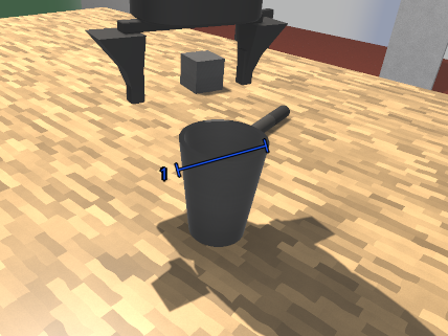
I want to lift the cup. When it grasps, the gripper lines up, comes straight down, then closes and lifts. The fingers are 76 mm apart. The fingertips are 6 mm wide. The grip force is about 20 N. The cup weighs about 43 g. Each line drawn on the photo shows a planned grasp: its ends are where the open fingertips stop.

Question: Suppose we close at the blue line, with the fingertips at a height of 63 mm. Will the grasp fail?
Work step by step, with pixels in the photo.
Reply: Open fingertips: [177, 170] and [265, 145]
Way in: clear.
The fingers overlap it by 16 mm from their tips.
Width at the pads: 60 mm
Once gripped, the pads press on it head-on.
Weight: about 43 g
Center of mass: [219, 187], 3 mm horizontally from the middle of where it's gripped
The pads can hold that.
Answer: No
